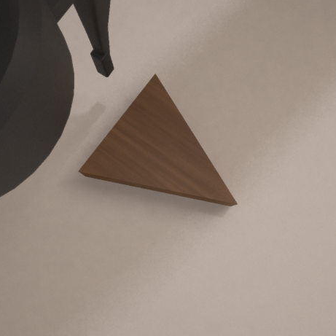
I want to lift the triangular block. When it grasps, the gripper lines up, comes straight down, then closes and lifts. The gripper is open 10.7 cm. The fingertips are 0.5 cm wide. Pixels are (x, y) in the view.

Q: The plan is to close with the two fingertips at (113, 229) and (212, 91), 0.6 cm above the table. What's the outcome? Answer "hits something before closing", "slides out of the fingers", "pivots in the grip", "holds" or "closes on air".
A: holds
